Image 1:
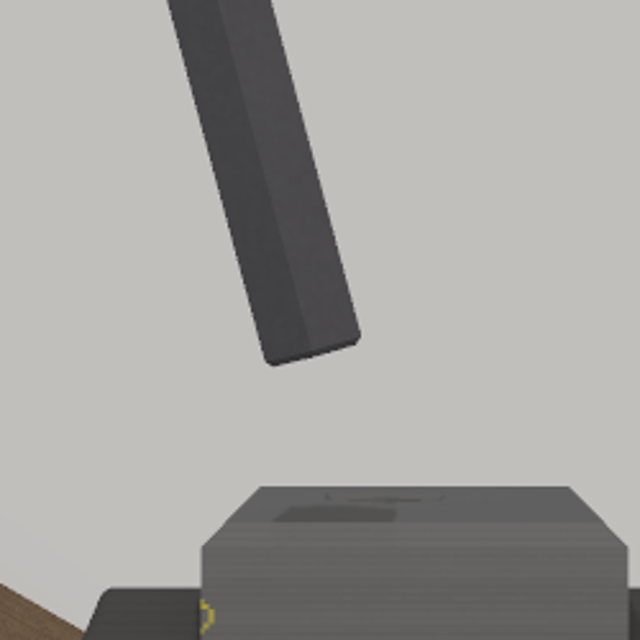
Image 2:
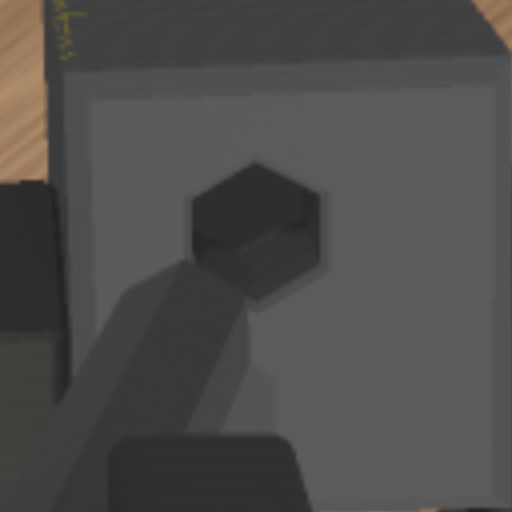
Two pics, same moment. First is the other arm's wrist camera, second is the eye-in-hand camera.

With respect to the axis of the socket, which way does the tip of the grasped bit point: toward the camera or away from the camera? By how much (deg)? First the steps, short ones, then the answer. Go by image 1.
If it were straight, the grasped bit would be seen about 89° from end-on
It's seen about 88° from end-on
Its tail end leans 89 - 88 = 1° toward the camera, so its tip points away from the camera
=> Away, 1°
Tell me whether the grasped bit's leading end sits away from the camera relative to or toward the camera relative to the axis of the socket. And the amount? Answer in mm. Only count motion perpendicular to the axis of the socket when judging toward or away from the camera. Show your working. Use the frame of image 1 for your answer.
Image 1: tip at (315, 355), socket at (384, 496)
Image 2: tip at (188, 323), socket at (257, 234)
Let g be the gap along the axis, d the offset away from image 1's camera, and s the offset to the right in image 1
s ≈ -5.1 mm
In image 1 it looks 10.3 mm out along the axis: 1.0 g + 0.09 d = 10.3
In image 2 it looks 3.6 mm out along the axis: 0.32 g - 0.92 d + 0.24 s = 3.6
Solving: g = 10.4 mm, d = -1.6 mm
=> Toward, 1.6 mm
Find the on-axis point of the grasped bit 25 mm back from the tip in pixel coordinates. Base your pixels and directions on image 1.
(226, 24)
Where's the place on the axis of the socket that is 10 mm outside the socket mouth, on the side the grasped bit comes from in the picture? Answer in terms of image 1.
(384, 361)
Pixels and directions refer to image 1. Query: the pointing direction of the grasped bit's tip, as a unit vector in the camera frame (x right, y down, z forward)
[0.26, 0.97, 0.03]
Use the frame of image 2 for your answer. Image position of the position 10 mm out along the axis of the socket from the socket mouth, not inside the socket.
(274, 288)
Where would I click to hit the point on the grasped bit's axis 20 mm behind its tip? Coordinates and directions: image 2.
(117, 465)
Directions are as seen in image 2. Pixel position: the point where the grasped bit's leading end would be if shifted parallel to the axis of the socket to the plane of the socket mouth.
(175, 265)
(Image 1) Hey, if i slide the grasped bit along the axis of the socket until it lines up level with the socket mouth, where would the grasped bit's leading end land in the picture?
(315, 498)
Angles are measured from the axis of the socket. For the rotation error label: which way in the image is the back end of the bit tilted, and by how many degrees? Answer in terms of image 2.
Left, 15°
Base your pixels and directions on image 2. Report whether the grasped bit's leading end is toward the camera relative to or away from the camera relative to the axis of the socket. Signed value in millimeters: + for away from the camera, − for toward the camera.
0.5
